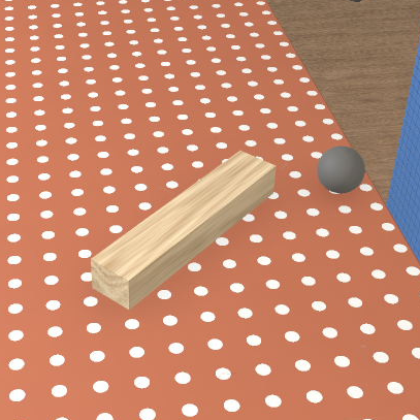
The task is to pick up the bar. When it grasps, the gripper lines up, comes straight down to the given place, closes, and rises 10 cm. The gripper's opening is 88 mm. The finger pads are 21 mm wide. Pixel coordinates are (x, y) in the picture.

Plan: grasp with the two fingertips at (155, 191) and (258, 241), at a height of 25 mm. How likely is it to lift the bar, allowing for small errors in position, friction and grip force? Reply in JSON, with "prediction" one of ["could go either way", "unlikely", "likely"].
{"prediction": "could go either way"}
